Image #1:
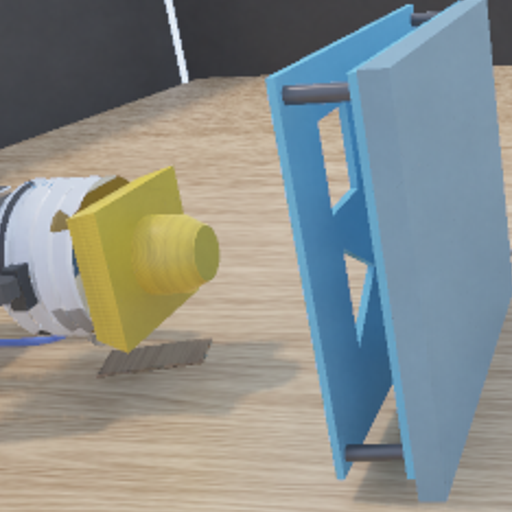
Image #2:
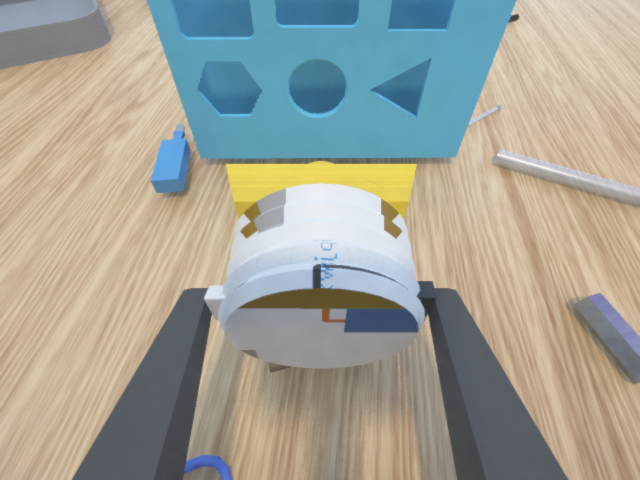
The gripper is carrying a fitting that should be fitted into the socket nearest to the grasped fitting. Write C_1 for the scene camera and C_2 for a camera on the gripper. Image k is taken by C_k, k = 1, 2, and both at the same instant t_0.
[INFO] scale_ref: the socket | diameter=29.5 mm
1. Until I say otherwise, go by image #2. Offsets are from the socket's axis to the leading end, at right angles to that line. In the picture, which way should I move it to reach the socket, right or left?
left

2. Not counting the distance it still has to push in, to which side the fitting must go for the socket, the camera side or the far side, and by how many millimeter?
To the camera side, 2.2 mm.
